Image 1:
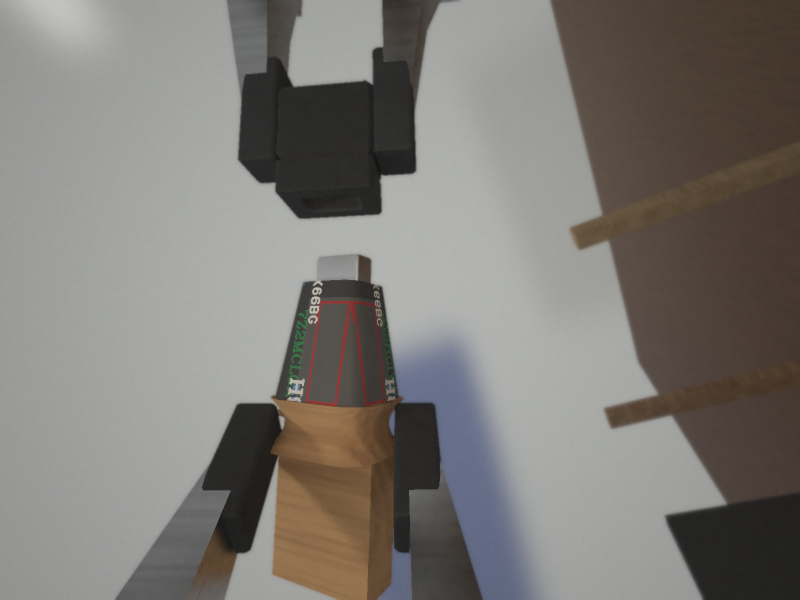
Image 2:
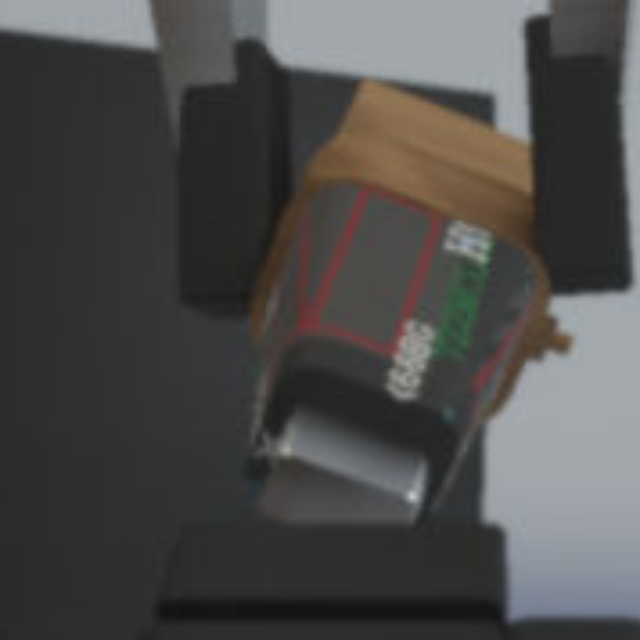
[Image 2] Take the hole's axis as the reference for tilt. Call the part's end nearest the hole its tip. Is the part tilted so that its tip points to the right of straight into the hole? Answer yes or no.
no
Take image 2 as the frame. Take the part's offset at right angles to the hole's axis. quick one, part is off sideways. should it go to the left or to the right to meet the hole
to the right
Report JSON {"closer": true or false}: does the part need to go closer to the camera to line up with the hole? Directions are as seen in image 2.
{"closer": true}
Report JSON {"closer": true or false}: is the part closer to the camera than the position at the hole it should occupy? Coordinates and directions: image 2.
{"closer": false}
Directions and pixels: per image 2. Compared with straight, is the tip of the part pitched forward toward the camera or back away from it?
The tip is pitched forward toward the camera.
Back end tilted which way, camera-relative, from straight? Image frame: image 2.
Away from the camera.
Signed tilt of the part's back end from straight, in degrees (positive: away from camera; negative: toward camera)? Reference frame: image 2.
+5°
